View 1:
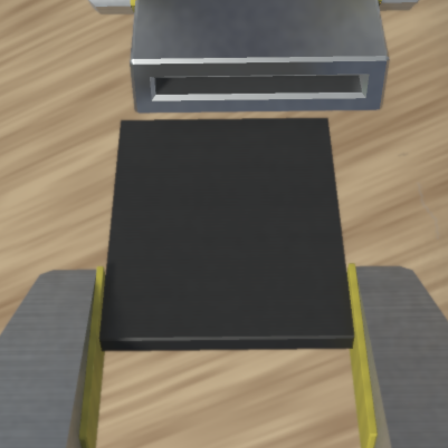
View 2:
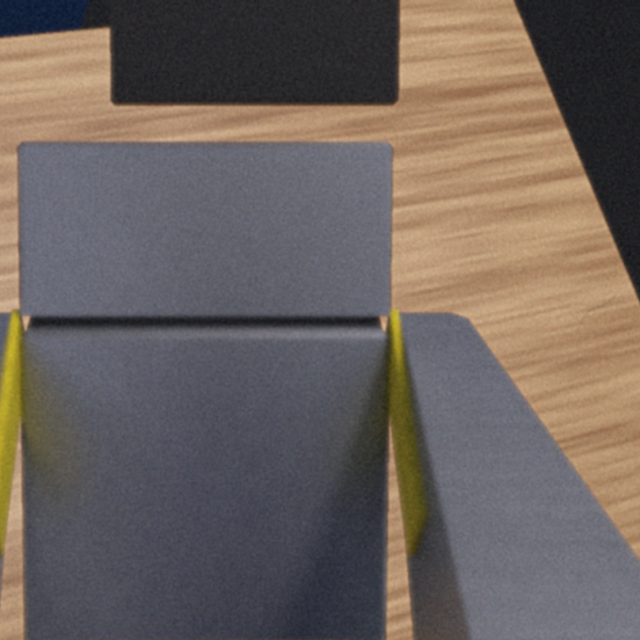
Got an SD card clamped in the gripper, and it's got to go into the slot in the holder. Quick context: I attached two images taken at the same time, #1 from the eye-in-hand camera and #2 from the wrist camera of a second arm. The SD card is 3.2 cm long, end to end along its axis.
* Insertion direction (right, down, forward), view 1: [-0.01, -0.76, 0.65]
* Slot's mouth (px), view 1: [259, 87]
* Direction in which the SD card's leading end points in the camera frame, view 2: [0.00, 1.00, 0.08]
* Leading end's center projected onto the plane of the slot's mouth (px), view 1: [224, 104]
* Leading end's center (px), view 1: [224, 124]
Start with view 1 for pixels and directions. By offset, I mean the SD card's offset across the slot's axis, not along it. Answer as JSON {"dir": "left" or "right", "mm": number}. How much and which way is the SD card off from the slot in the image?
{"dir": "left", "mm": 4.2}
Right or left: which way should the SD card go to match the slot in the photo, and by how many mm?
Right, 4.2 mm
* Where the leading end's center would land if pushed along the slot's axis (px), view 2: [253, 149]
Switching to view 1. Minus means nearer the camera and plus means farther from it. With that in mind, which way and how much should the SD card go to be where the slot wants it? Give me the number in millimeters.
-2.3 mm
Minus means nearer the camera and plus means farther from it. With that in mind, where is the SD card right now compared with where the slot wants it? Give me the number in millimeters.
+2.3 mm
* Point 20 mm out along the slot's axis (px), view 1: [265, 208]
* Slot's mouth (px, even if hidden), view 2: [205, 146]
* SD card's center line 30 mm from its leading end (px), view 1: [226, 328]
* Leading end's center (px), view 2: [254, 104]
